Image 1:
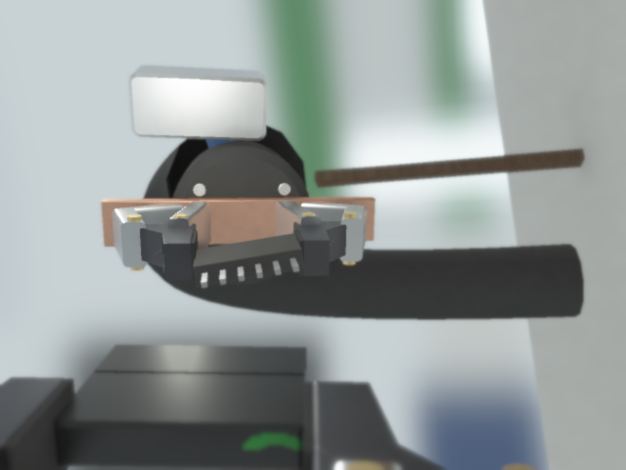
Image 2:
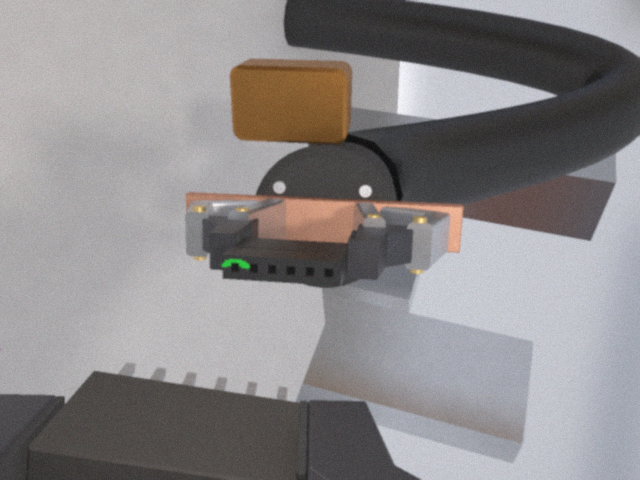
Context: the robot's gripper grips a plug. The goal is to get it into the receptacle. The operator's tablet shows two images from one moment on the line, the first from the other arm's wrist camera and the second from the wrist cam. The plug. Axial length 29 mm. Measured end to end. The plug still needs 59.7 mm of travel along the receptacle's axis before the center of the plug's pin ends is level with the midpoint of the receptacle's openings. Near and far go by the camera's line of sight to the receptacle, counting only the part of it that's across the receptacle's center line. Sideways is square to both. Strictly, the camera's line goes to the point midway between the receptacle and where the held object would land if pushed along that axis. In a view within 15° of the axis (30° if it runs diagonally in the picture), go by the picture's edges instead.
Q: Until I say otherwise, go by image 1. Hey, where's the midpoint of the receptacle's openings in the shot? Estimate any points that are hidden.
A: [211, 364]
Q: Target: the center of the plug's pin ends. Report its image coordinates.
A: [250, 276]
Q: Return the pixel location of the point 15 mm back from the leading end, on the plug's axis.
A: [248, 262]
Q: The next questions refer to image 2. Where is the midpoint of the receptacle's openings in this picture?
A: [280, 270]
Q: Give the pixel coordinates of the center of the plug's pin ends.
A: [206, 379]
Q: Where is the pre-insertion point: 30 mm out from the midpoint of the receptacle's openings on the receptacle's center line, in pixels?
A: [252, 305]
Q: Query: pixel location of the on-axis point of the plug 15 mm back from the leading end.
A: [187, 426]
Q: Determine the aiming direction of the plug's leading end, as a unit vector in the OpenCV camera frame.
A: [-0.01, -0.21, 0.98]
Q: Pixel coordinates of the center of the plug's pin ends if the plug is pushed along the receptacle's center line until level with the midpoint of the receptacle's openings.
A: [280, 281]
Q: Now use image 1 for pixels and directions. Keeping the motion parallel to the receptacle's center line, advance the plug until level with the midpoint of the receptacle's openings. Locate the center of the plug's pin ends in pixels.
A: [212, 380]
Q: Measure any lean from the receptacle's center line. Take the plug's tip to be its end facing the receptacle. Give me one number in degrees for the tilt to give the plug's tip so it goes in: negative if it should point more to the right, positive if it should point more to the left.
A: +8°
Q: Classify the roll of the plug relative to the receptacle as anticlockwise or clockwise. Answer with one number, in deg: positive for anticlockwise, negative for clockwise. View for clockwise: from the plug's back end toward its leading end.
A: -8
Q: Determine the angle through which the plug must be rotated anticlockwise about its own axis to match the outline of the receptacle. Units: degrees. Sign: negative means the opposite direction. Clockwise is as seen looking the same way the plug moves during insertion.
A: 8
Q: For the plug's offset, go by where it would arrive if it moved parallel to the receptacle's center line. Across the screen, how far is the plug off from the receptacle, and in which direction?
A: 1 mm to the right
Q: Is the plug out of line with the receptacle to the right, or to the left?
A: right
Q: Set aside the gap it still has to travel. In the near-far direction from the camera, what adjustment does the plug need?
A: Move it nearer the camera.
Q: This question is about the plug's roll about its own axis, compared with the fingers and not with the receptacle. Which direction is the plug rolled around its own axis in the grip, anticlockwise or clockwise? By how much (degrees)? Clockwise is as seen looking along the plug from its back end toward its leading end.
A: 8° clockwise
